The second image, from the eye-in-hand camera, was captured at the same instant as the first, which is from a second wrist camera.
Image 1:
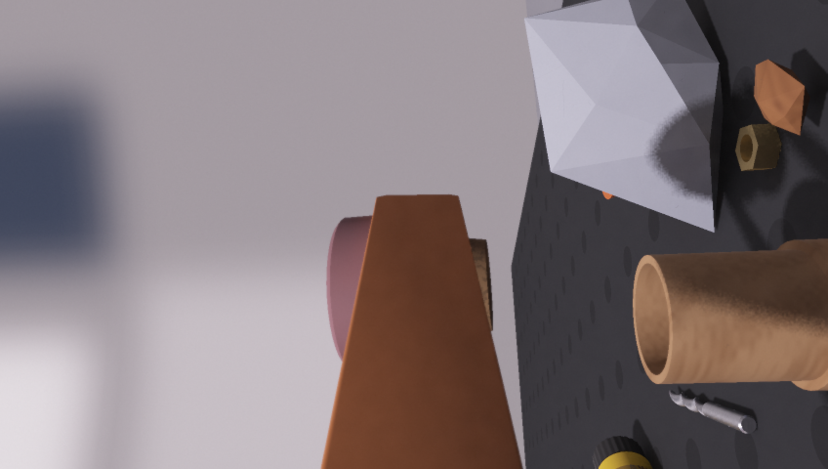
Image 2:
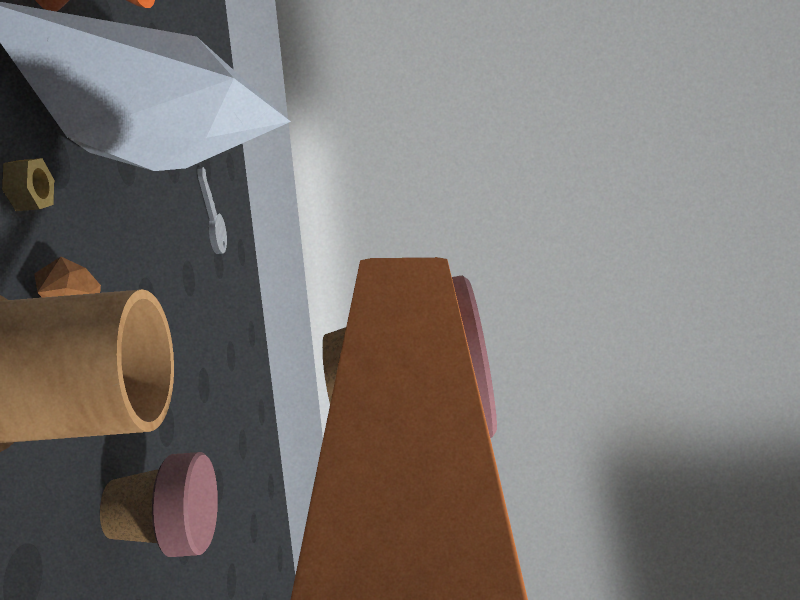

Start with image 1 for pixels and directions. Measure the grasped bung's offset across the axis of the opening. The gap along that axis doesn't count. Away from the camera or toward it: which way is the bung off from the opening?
toward
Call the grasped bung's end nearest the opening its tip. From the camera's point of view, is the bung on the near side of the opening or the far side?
The near side.
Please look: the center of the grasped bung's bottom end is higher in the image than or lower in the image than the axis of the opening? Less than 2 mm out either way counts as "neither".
Higher
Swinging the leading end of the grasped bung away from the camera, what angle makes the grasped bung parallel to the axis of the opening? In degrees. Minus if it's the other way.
5
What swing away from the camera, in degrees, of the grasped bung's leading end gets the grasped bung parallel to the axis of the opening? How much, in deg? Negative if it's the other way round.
5
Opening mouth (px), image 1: (650, 318)
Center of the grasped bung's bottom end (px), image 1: (489, 284)
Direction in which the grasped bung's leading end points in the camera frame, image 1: [0.98, -0.07, -0.16]
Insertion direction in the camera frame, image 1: [1.00, -0.04, -0.07]
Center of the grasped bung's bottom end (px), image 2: (332, 380)
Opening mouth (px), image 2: (148, 359)
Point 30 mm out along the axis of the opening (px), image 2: (303, 347)
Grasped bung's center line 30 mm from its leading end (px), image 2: (479, 355)
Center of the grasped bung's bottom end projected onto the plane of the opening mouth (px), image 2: (165, 393)
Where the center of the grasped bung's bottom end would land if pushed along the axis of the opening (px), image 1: (657, 279)
